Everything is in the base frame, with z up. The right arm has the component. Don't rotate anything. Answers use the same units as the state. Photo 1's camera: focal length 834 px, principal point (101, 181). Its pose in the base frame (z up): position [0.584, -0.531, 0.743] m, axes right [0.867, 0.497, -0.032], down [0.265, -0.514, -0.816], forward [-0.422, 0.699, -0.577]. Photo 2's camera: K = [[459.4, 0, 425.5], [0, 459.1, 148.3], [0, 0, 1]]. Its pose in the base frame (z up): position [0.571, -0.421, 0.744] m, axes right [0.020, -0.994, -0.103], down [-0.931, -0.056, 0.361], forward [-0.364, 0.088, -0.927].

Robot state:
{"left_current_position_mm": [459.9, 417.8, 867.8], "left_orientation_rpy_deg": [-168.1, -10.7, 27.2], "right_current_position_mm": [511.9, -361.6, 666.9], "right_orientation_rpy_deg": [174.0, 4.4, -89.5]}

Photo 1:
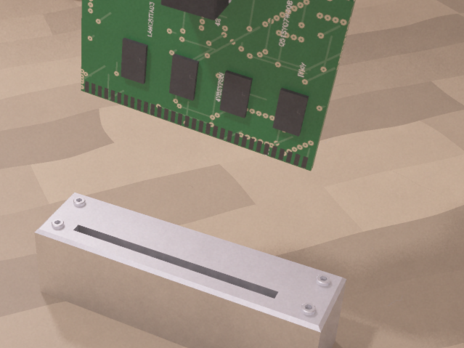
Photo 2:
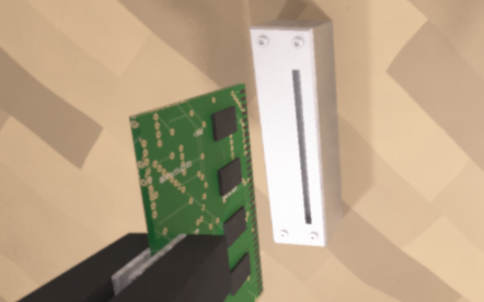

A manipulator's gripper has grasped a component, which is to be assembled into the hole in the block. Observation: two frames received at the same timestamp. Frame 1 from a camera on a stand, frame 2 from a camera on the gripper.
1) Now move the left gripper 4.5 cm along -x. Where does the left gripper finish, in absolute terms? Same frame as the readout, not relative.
[414.9, 417.8, 867.8]
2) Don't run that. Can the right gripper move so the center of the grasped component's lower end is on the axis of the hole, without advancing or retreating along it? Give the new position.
[505.1, -358.0, 666.9]
